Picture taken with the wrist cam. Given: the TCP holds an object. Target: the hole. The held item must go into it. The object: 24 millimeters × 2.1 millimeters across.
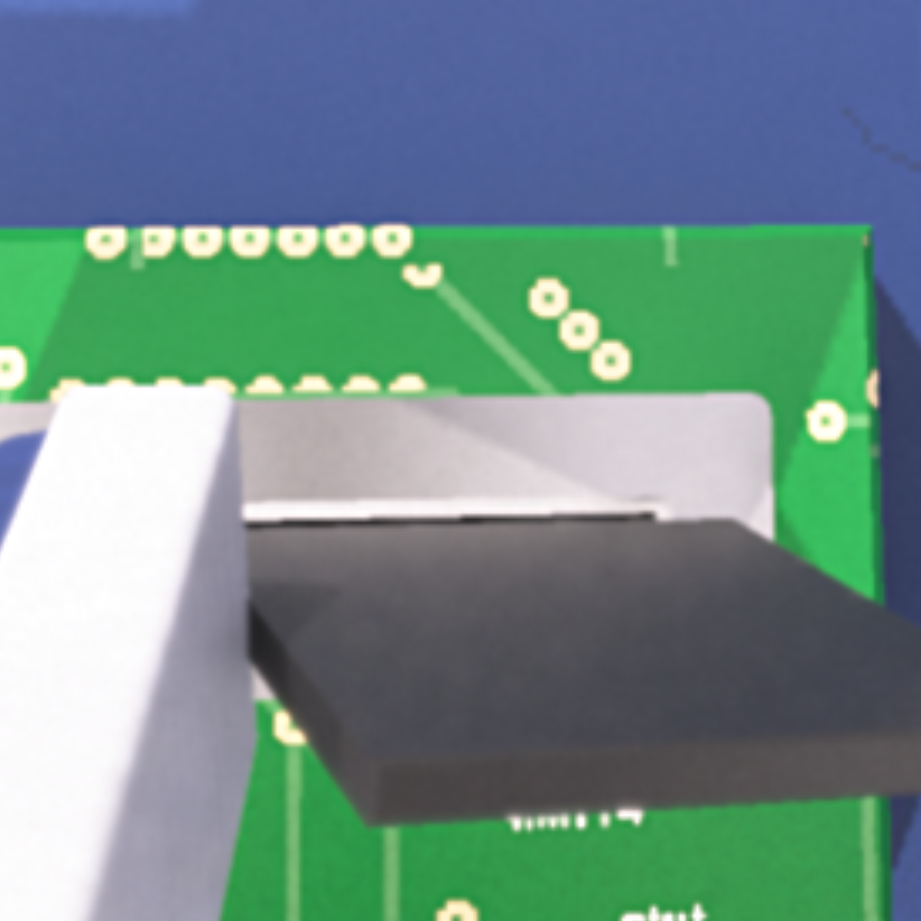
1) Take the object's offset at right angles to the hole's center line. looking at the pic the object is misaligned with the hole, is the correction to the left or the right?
to the left
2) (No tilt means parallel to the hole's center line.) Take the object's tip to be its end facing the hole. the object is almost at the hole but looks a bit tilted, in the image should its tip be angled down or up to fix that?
its tip should be angled down.
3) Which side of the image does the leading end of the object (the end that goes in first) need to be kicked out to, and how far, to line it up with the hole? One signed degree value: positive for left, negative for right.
-11.3°
